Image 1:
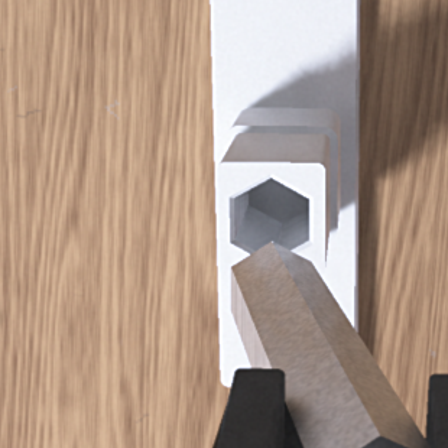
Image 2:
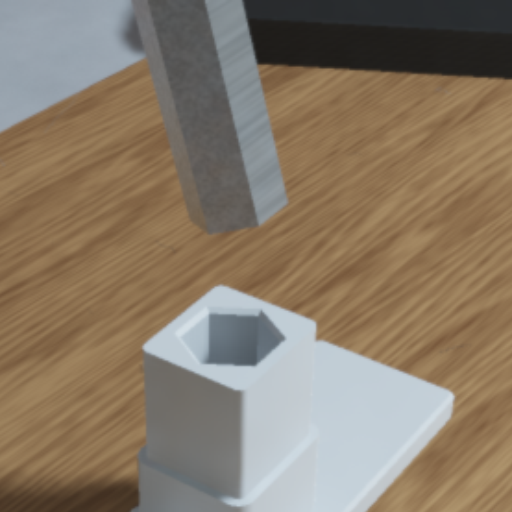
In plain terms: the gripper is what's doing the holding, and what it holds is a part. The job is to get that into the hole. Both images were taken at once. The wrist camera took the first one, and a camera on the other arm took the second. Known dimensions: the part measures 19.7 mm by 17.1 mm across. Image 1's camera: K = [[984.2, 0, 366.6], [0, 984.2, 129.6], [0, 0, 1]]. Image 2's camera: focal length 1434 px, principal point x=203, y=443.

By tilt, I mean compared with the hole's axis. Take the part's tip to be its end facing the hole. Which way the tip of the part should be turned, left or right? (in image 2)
It should be turned to the left.
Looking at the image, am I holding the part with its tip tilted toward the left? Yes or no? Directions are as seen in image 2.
No
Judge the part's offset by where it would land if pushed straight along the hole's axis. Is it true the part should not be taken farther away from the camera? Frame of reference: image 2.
Yes
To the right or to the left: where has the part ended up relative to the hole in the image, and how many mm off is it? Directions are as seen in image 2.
To the right, 1.3 mm
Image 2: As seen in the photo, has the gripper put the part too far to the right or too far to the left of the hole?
It has put it too far to the right.
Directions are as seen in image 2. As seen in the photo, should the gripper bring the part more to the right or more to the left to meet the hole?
It should bring it more to the left.
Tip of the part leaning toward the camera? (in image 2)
Yes
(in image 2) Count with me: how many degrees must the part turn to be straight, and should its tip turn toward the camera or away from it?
8 degrees, away from the camera.
